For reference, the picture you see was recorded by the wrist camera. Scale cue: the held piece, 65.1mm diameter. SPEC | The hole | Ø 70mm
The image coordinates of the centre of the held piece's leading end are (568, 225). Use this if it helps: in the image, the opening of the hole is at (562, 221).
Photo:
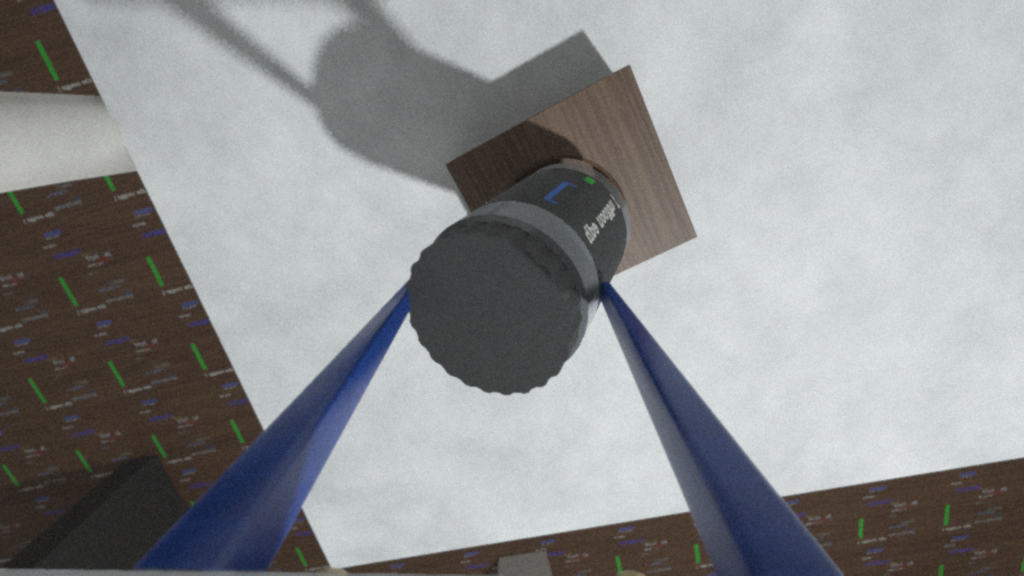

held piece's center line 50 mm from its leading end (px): (538, 258)
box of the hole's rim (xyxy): [502, 158, 623, 278]
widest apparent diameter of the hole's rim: 123 px
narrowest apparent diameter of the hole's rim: 118 px
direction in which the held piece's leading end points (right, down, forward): [0.37, -0.41, 0.84]
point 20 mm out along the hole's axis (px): (566, 228)
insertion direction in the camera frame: [0.02, -0.34, 0.94]
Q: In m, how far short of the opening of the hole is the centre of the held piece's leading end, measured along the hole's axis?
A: Unclear when looking along the axis: about 0.008 to 0.037 m. A look from the side would settle it.
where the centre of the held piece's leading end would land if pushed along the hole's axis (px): (564, 216)
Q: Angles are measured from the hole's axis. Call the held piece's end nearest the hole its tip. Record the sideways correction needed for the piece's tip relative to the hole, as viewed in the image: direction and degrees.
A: Left, 21°
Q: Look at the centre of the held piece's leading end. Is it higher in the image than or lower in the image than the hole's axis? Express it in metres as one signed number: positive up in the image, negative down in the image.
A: +0.003
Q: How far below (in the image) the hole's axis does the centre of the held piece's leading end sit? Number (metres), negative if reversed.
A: -0.003
